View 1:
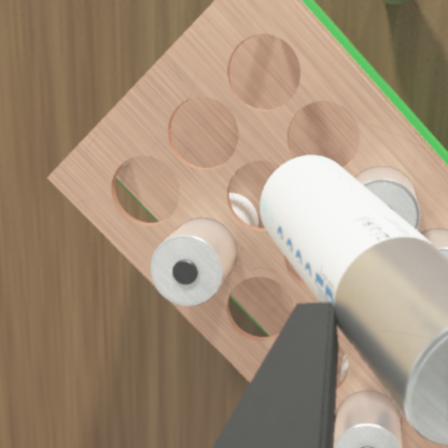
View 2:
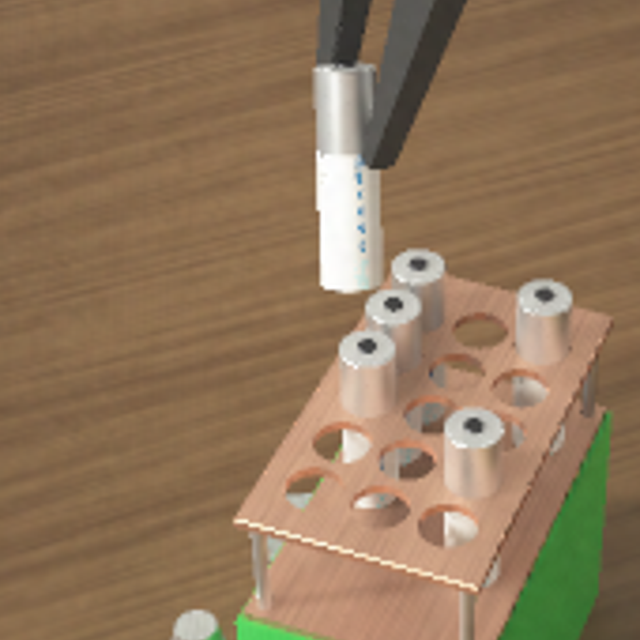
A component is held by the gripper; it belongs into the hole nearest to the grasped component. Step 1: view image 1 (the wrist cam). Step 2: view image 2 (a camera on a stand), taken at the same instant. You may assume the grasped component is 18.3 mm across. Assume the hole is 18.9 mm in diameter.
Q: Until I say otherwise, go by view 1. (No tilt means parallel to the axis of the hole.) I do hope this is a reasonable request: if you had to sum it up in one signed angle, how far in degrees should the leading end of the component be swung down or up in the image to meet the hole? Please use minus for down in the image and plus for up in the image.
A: -10°
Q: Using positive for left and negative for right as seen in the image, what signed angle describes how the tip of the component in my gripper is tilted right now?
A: 23°
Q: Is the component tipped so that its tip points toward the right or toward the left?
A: Its tip points toward the left.
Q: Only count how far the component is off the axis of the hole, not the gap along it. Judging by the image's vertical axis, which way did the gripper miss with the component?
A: Down
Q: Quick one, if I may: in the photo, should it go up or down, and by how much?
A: Up, 6 mm
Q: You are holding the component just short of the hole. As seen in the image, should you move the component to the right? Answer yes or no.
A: No
